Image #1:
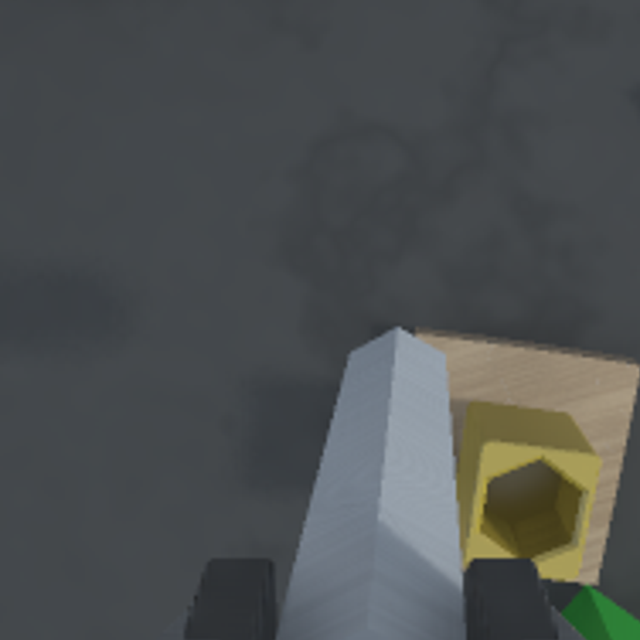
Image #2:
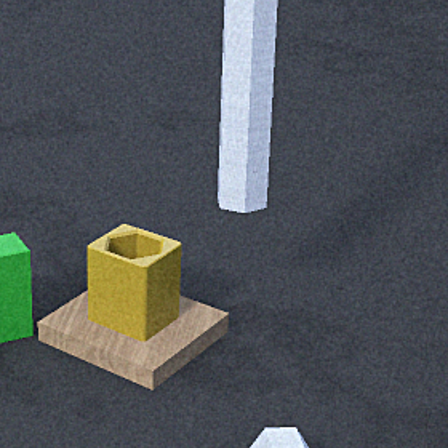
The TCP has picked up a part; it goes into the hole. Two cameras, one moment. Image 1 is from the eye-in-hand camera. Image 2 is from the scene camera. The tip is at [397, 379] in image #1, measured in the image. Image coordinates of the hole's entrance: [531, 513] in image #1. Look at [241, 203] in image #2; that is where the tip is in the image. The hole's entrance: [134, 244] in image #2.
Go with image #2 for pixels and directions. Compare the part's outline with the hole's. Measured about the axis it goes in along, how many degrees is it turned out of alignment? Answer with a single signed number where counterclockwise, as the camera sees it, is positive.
+6.6 degrees
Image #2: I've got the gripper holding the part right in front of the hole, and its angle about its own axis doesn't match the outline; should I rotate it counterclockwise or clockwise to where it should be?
Rotate it 6.6° clockwise.
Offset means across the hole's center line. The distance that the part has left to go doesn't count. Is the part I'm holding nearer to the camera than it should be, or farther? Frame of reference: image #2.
It's farther than it should be.
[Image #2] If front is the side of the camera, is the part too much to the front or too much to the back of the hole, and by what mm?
Too much to the back, 11.2 mm.
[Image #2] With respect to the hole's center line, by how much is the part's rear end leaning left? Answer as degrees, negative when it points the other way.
0.9
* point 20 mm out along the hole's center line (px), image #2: [135, 194]
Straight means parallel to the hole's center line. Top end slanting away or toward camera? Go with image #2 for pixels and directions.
away
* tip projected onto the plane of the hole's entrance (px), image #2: [239, 234]
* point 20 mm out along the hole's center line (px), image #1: [547, 552]
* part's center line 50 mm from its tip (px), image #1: [388, 483]
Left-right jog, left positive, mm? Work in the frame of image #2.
37.2 mm
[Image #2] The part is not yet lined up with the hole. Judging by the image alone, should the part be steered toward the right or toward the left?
Toward the left
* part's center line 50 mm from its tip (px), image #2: [247, 66]
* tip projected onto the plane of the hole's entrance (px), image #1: [395, 364]
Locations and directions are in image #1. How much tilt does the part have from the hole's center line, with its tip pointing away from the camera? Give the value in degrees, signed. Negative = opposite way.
-1.4
